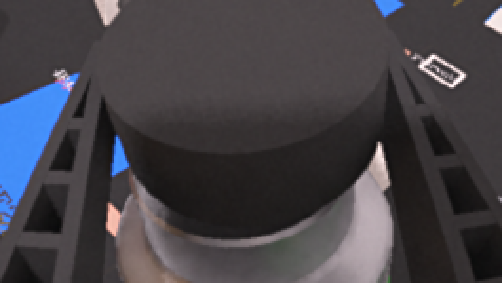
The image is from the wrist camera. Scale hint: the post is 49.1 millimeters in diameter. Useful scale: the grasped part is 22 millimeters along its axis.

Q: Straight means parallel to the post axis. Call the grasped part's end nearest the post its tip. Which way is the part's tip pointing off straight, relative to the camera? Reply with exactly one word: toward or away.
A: away

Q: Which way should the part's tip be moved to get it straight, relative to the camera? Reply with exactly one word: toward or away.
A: toward
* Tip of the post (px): (240, 151)
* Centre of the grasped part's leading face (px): (251, 116)
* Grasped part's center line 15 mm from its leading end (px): (244, 63)
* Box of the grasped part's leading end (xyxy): [124, 33, 382, 227]

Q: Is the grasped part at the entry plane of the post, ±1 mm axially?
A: No
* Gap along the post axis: 9 mm
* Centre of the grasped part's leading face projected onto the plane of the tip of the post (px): (255, 148)
